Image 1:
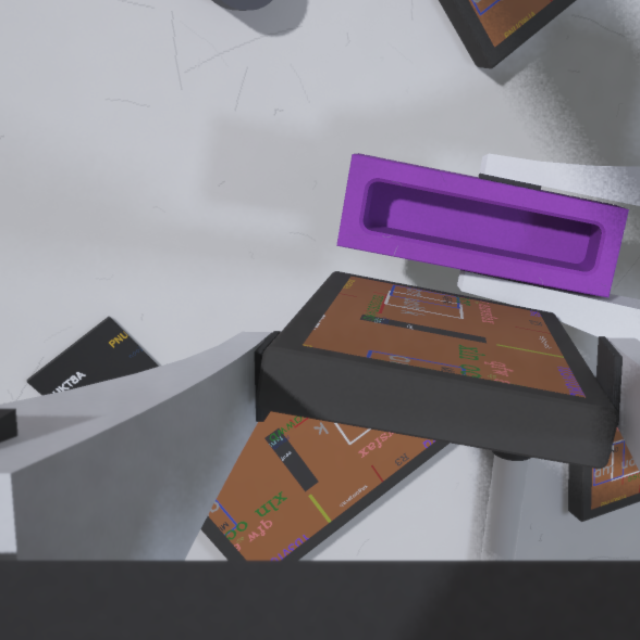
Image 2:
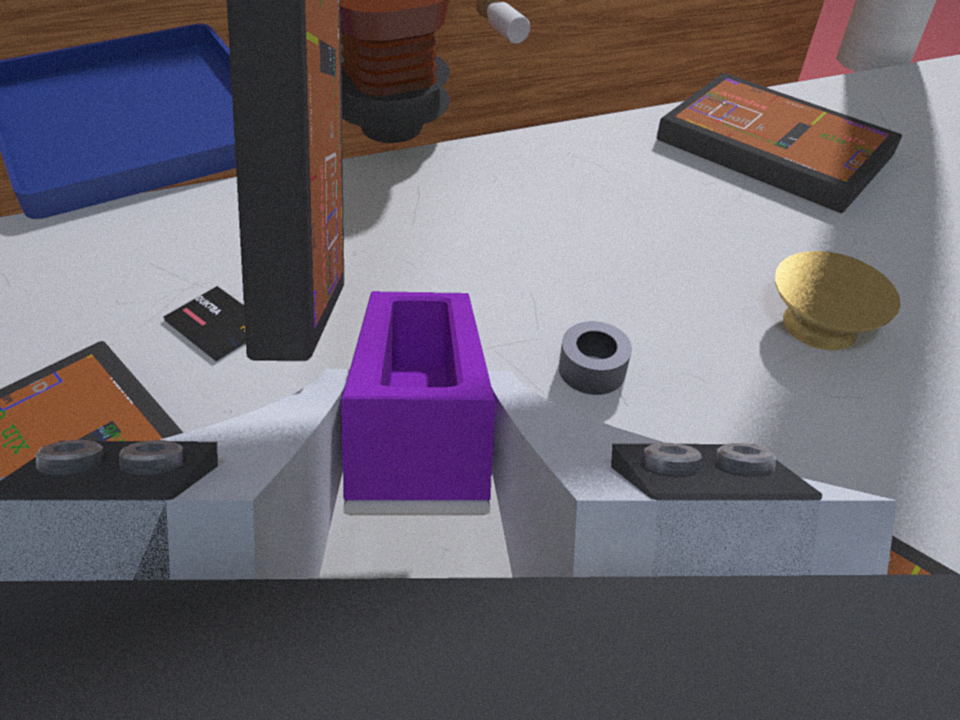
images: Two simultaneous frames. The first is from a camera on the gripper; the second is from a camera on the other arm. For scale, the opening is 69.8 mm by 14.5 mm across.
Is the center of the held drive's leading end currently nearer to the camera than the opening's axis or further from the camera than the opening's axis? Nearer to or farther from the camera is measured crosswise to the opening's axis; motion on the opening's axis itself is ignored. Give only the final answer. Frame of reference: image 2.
further
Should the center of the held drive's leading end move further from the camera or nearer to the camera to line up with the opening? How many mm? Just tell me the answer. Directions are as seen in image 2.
nearer, 9.3 mm
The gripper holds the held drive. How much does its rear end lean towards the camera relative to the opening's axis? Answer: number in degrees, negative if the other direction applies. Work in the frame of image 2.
0
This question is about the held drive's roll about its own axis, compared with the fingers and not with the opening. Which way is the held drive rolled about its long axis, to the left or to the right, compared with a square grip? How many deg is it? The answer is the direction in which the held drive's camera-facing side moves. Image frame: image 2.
left, 10°
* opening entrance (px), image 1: x=483, y=227
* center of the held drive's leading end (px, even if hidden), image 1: x=442, y=311
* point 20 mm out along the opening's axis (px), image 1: x=486, y=234
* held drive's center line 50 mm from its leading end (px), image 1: x=441, y=352
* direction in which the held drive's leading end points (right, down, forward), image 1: [-0.06, -0.20, 0.98]
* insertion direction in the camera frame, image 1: [-0.06, -0.20, 0.98]
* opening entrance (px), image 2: x=419, y=332
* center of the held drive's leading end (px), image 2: x=303, y=316
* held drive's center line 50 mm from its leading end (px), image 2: x=296, y=89
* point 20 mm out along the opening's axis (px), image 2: x=420, y=244
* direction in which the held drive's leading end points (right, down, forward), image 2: [-0.03, 0.95, 0.30]
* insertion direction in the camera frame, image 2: [-0.03, 0.95, 0.30]
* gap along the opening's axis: 1.4 mm
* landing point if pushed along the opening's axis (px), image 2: x=304, y=322
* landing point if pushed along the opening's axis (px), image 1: x=442, y=310
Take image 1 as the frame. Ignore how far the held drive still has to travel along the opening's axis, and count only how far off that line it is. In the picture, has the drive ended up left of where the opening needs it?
Yes
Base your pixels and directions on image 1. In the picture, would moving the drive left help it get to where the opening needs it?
No
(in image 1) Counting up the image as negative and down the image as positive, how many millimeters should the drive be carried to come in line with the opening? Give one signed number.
-24.8 mm
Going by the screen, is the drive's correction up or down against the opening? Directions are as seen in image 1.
The correction is up on the screen.
